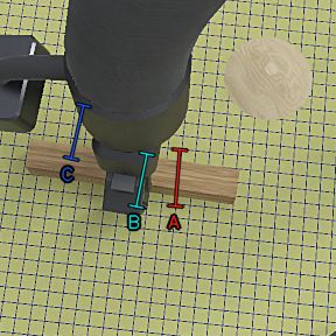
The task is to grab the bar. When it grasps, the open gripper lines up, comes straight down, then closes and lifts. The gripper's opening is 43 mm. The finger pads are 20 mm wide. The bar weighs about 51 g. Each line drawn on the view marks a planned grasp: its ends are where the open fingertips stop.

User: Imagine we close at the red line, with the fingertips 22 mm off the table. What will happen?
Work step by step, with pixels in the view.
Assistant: Open fingertips: [175, 206] and [179, 149]
Way in: clear.
The fingers overlap it by 3 mm from their tips.
Width at the pads: 22 mm
Once gripped, the pads press on it head-on.
Weight: about 51 g
Center of mass: [133, 172], 34 mm horizontally from the middle of where it's gripped
The pads can hold that.
Answer: It's held firmly, and lifts cleanly.
